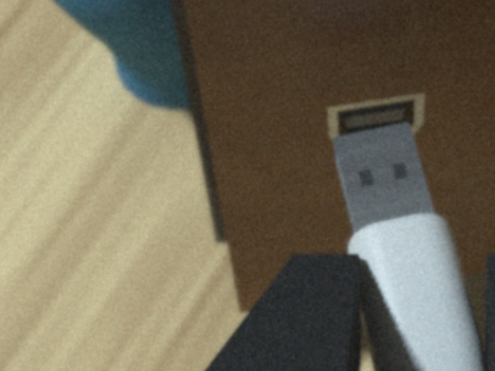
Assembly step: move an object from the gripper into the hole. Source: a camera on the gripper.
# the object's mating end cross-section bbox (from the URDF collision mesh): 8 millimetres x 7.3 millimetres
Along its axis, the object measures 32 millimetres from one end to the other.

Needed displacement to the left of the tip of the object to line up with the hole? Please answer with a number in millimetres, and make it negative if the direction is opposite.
-1.0
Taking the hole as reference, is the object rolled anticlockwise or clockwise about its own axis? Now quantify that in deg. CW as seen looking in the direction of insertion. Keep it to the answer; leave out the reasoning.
Anticlockwise, 1 degree
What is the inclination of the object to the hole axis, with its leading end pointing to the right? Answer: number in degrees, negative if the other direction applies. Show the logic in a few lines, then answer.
Leading end at x=371, y=146
20 mm back along its center line: x=416, y=314
If it were straight, that would be at x=406, y=316
The difference has a component of 9.7 px to the right
At about 10.15 px/mm, that's 9.7 / 10.15 = 1.0 mm
Its back end leans asin(1.0 / 20) = 3° that way, so its leading end points to the left
=> -3
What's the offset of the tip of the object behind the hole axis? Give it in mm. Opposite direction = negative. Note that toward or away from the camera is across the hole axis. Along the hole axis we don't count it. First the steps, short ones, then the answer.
Leading end at x=371, y=146, hole at x=376, y=124
Gap along the axis ≈ 7.5 mm
Pushed straight in, it lands at x=359, y=88
Its miss has a component of 38.5 px toward the viewer
Scale that way ≈ 4.93 px/mm
Offset = 38.5 / 4.93 = 7.8 mm
=> -7.8
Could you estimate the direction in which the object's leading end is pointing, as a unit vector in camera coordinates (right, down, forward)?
[-0.24, -0.82, 0.52]
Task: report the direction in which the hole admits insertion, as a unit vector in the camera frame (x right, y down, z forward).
[-0.19, -0.83, 0.53]
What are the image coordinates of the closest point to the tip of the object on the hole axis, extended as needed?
x=388, y=181
